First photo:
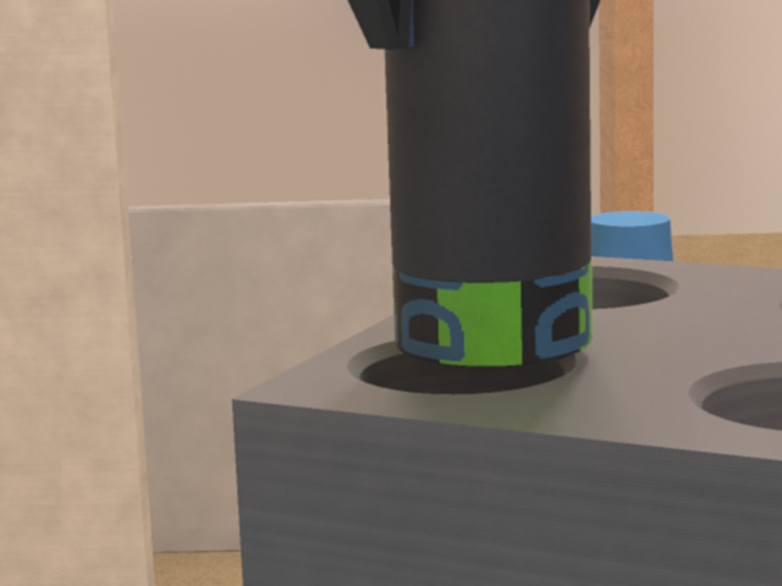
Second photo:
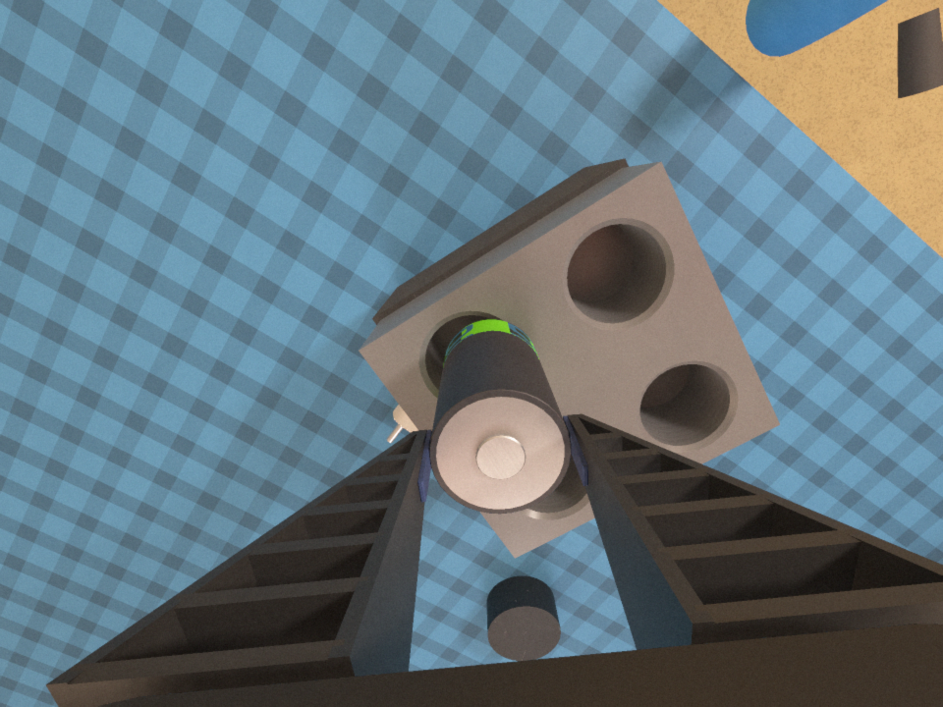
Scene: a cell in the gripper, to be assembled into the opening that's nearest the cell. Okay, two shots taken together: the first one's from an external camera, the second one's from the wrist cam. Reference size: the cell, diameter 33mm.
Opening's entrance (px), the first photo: [461, 361]
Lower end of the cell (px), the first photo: [493, 341]
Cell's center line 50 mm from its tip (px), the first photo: [486, 41]
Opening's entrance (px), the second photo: [472, 362]
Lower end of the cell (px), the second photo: [490, 364]
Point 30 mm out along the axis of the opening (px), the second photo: [472, 397]
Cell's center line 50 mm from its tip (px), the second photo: [498, 432]
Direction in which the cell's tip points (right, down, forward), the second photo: [-0.02, -0.33, 0.94]
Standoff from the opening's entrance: 2.3 mm
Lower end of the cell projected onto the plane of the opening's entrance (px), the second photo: [490, 362]
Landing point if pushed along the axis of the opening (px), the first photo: [493, 355]
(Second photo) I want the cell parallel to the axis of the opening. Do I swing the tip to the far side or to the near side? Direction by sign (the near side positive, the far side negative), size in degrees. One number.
0
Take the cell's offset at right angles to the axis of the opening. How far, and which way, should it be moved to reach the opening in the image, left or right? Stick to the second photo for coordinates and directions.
6.6 mm left
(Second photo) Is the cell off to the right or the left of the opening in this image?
The right
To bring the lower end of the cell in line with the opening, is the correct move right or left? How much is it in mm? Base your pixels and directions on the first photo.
Left, 5.3 mm
